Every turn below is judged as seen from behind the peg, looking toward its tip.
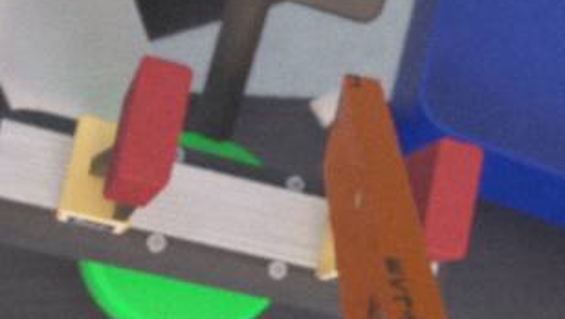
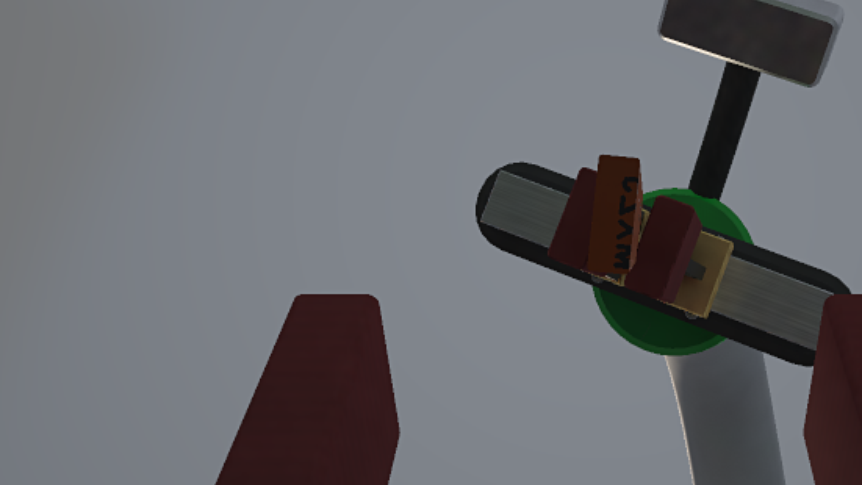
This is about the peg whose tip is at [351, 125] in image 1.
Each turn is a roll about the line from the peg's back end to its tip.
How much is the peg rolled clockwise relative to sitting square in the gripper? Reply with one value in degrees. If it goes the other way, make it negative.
14.7
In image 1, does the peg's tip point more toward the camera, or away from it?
away
